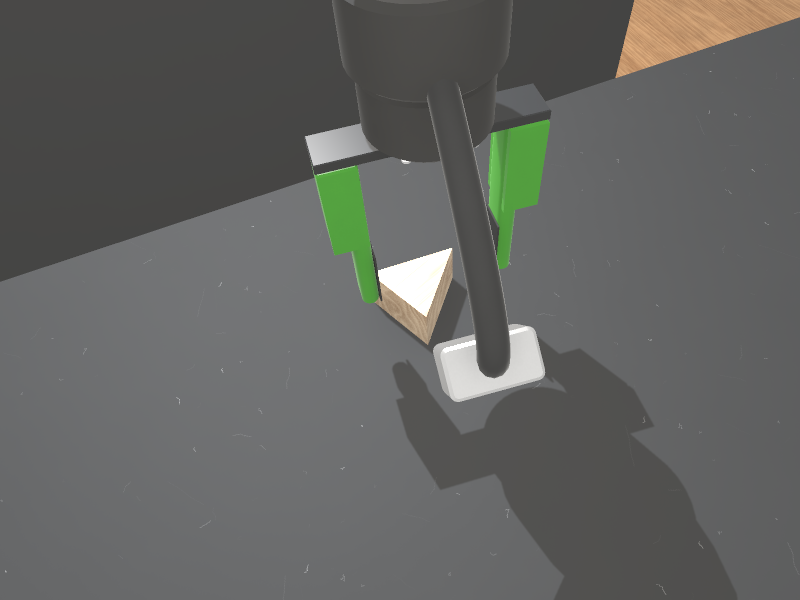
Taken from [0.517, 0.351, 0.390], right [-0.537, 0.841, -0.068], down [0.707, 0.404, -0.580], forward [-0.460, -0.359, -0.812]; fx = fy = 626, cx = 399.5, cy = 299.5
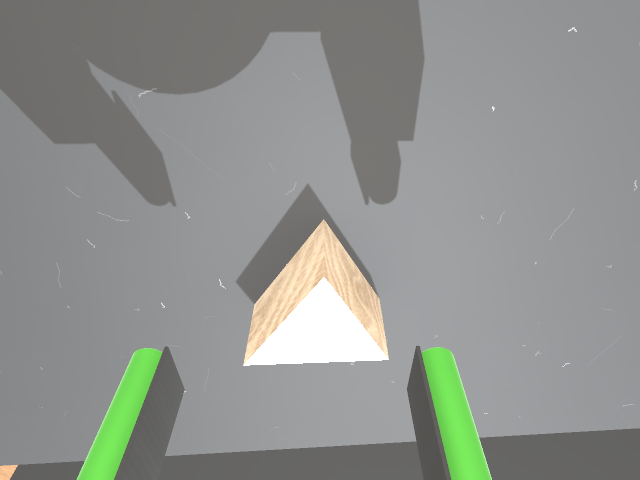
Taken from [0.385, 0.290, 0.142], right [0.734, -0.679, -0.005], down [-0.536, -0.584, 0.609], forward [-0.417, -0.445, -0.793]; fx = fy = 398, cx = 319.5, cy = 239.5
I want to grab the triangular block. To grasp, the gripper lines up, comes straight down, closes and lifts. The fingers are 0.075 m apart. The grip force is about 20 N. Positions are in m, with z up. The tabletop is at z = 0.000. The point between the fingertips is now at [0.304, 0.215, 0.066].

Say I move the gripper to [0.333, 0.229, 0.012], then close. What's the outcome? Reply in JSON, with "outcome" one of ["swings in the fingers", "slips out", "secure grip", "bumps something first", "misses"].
{"outcome": "misses"}
